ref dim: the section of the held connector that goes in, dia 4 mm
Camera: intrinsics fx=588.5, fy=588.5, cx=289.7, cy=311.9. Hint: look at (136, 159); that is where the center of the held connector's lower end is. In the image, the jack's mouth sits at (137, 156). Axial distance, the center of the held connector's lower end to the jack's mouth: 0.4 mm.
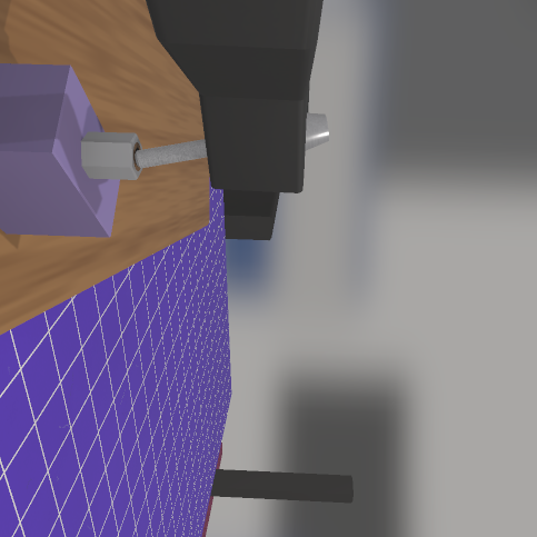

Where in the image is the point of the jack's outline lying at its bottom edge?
(137, 166)
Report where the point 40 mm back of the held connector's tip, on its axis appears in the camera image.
(309, 130)
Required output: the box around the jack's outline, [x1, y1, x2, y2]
[134, 147, 140, 166]
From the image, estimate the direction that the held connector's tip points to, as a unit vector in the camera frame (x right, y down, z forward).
[-0.99, 0.17, 0.00]
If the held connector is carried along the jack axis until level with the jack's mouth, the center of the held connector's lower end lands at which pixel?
(134, 159)
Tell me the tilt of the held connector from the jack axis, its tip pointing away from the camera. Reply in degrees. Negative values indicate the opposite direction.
-5
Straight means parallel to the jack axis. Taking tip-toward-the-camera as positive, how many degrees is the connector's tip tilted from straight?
5 degrees
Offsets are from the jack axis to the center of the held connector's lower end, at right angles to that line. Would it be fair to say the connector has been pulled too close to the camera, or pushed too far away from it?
pulled
